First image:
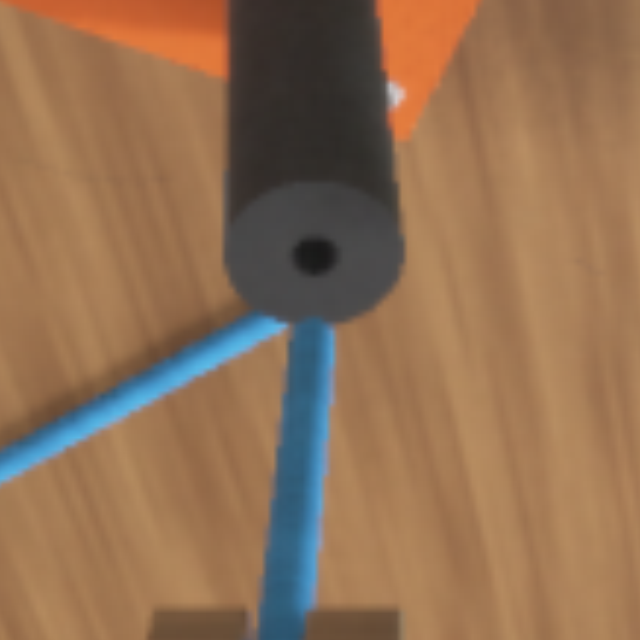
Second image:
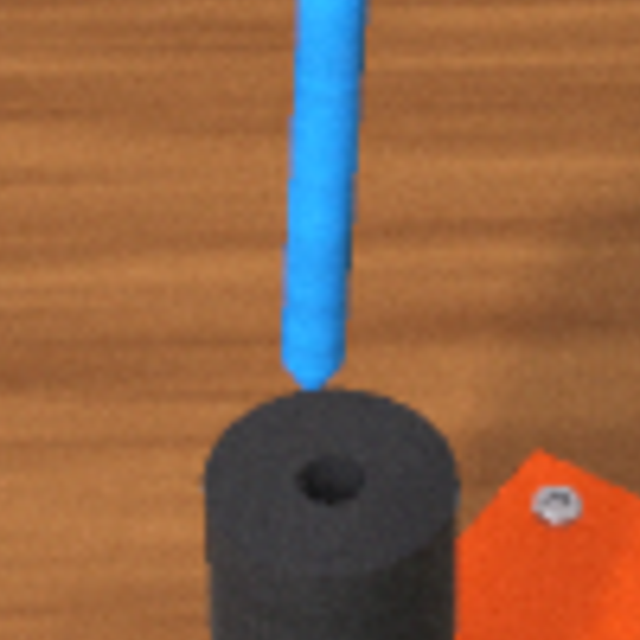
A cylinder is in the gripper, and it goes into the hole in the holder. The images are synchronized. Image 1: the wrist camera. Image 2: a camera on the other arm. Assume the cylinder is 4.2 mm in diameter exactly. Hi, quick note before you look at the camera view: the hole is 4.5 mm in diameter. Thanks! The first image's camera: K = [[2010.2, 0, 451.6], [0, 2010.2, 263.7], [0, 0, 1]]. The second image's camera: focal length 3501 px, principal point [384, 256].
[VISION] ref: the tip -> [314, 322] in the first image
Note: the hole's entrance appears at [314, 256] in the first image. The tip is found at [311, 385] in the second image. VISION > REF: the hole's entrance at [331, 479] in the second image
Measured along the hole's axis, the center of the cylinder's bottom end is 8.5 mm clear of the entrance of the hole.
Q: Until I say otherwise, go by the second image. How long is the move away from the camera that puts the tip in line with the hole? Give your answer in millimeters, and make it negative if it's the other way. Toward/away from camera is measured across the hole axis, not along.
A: -0.5
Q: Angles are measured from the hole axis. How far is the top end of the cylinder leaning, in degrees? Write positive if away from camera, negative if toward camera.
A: +4°
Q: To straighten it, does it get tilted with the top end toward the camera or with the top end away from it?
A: Top toward
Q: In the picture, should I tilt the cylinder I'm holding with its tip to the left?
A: No
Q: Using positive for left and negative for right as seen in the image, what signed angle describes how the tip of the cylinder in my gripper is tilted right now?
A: 3°
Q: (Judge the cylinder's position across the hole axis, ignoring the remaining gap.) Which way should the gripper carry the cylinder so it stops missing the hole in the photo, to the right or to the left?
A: It should carry it to the right.
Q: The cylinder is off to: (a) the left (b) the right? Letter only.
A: a
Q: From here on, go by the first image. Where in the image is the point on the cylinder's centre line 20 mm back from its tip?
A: [300, 462]
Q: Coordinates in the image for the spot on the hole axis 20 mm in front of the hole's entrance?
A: [320, 391]
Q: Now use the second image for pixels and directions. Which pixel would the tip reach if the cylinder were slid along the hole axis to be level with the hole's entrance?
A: [312, 473]
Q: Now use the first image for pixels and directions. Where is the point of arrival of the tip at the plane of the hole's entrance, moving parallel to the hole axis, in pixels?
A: [311, 267]
